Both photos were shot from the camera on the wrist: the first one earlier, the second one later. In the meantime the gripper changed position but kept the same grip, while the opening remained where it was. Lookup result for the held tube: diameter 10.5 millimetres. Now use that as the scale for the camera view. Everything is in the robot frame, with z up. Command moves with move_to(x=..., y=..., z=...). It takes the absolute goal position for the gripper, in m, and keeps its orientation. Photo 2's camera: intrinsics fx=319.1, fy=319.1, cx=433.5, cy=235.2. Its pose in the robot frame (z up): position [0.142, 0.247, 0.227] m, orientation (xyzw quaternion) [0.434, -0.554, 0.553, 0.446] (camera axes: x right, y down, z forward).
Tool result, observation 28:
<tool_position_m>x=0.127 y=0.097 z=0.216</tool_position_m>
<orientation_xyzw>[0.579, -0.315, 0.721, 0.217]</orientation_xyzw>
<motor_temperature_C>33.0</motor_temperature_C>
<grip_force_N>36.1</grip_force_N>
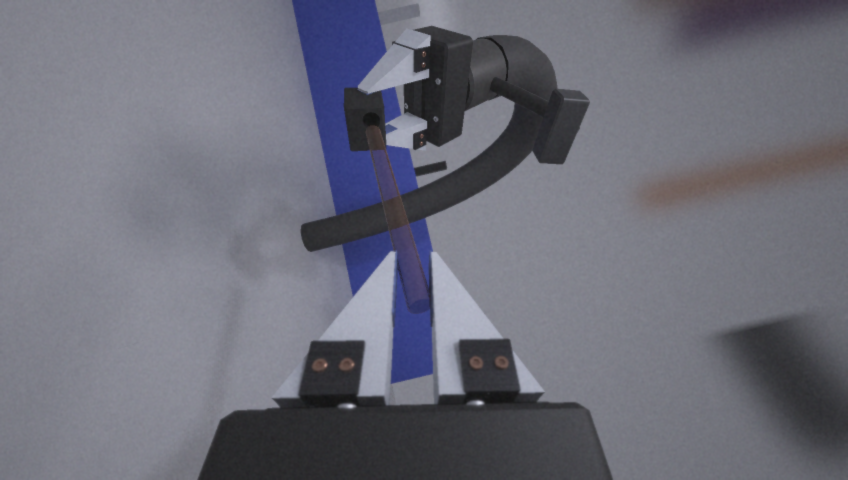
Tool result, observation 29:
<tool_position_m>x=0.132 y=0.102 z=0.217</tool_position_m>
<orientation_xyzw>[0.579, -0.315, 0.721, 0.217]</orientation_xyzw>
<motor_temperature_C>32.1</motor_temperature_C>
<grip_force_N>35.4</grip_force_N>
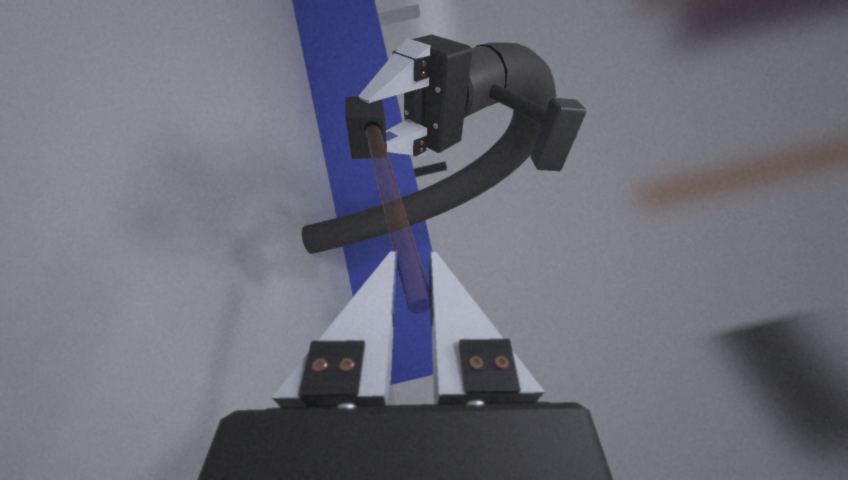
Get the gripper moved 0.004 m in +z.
move_to(x=0.132, y=0.102, z=0.221)
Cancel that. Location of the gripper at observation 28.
x=0.127 y=0.097 z=0.216
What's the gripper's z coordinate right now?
0.217
